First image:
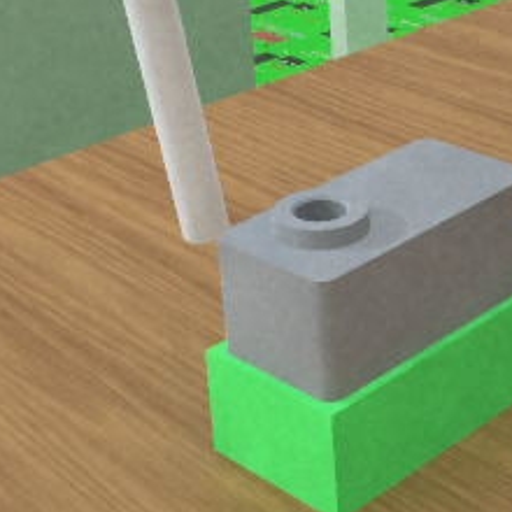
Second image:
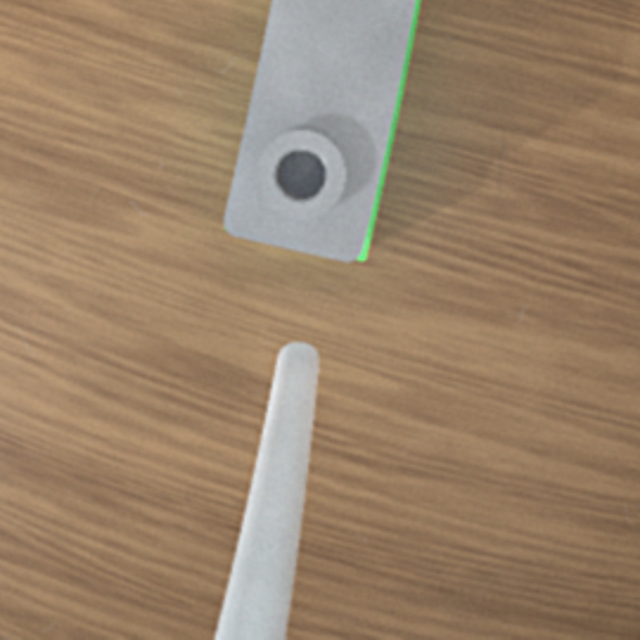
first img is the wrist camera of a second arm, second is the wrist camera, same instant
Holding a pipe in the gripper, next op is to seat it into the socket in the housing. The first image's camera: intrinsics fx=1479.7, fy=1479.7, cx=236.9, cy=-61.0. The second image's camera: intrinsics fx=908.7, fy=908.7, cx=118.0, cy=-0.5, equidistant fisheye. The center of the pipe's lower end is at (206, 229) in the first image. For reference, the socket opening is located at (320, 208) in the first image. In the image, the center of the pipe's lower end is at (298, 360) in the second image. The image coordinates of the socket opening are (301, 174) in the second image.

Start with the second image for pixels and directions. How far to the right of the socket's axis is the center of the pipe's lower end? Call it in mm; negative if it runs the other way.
0.4
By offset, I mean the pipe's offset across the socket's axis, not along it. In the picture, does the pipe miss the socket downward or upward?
It misses downward in the picture.
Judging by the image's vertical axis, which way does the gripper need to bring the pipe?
Up
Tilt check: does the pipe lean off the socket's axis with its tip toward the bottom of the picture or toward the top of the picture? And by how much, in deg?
Up, 12°
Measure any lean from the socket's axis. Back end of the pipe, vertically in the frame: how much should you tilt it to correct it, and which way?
12°, up
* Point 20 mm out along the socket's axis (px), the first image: (314, 128)
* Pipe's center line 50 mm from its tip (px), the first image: (154, 18)
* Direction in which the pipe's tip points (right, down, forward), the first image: [0.19, 0.89, 0.41]
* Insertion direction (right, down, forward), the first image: [0.08, 0.96, 0.25]
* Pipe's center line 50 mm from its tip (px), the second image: (281, 471)
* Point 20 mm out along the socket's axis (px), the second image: (296, 178)
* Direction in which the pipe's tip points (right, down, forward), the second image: [0.24, -0.05, 0.97]
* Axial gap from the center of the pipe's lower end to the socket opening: 14.2 mm
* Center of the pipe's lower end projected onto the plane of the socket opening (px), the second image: (302, 347)
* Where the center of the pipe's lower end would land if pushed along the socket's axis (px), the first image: (211, 291)
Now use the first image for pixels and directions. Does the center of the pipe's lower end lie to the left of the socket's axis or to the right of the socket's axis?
Left
